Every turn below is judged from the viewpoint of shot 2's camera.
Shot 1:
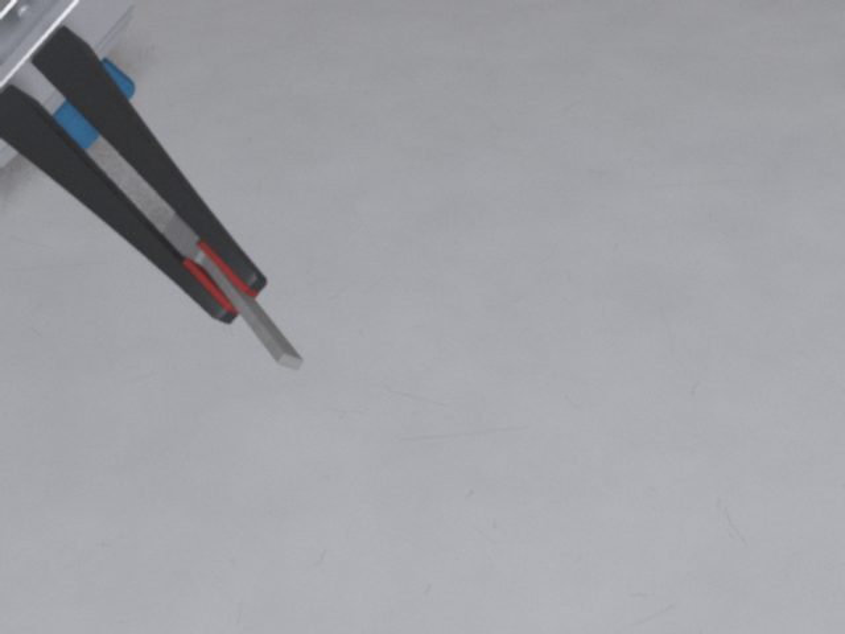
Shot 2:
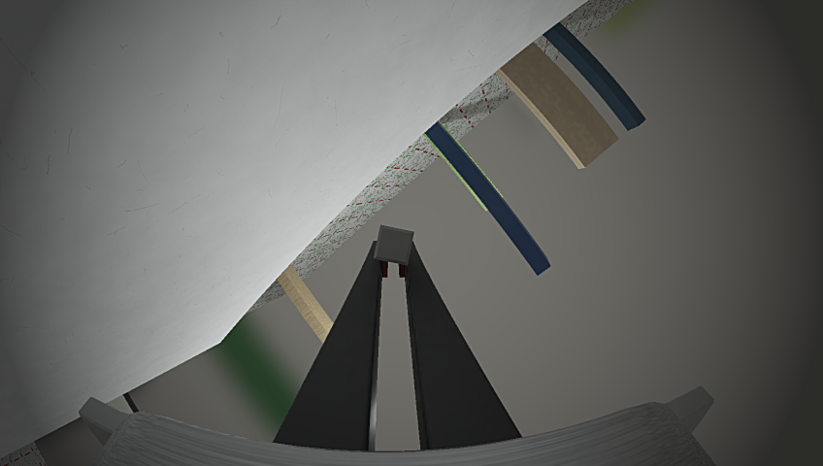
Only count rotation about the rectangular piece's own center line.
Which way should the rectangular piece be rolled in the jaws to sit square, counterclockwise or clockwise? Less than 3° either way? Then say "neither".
Counterclockwise
